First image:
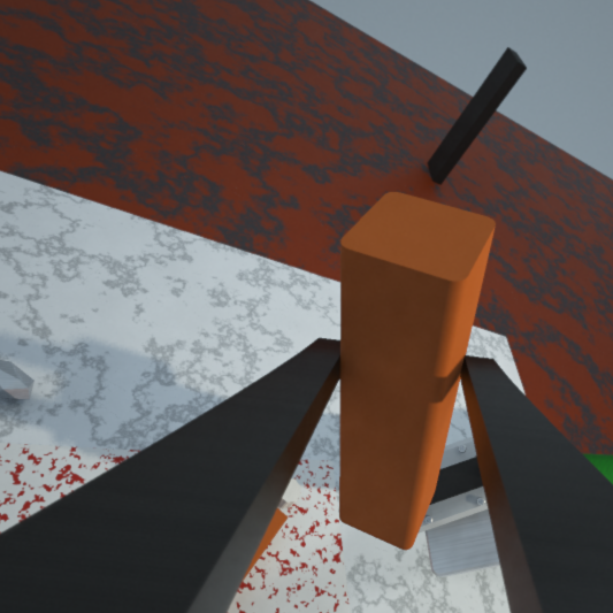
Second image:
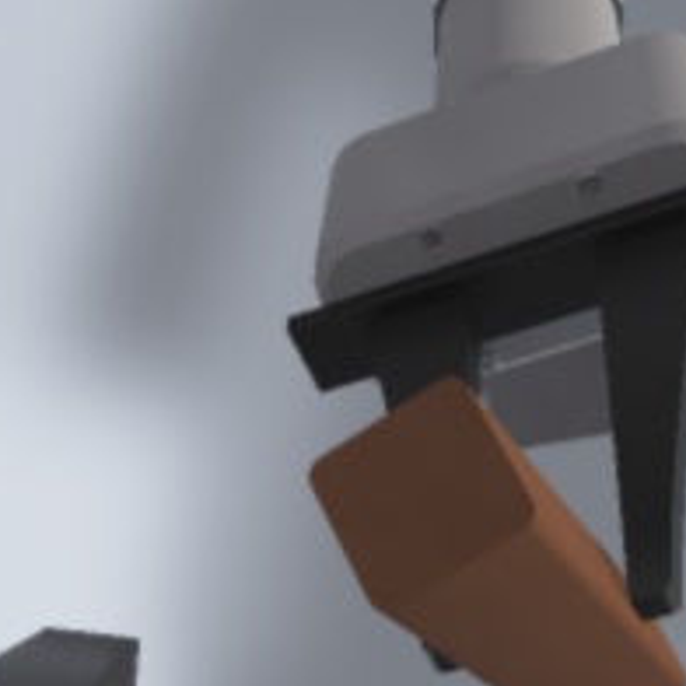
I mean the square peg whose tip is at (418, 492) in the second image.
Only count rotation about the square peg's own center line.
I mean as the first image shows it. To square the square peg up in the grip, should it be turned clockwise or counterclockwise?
counterclockwise
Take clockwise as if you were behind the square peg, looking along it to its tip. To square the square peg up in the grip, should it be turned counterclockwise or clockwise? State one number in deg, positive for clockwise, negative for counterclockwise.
-17
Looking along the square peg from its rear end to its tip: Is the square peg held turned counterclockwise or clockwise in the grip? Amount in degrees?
clockwise, 17 degrees
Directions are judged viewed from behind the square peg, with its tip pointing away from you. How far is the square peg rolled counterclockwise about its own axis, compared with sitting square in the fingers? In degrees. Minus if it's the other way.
-17
